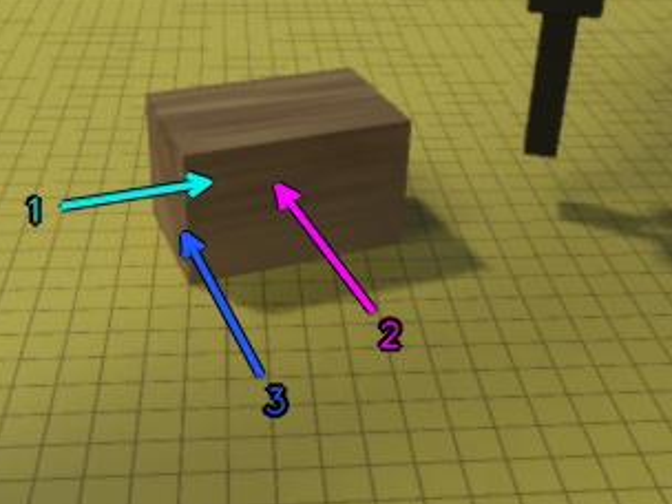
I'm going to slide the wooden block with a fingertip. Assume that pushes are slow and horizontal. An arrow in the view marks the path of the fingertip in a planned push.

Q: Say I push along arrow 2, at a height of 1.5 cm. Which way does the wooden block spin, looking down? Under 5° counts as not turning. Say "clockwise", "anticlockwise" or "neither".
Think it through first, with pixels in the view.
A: The push goes from (371, 310) to (279, 187).
In the view, it goes mostly up.
The center of mass is at (275, 169). Projected to the push's height, it's at (275, 182).
The push's line passes through the center of mass.
Pushing up, through the center of mass, slides it with almost no turn.
Answer: neither
